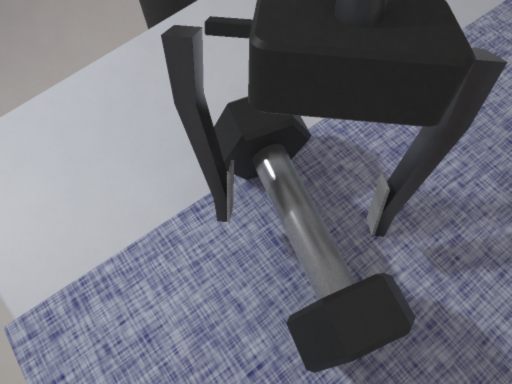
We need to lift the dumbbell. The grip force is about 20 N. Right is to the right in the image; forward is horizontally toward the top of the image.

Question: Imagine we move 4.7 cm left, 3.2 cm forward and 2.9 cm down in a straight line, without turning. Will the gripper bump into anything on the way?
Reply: Yes.
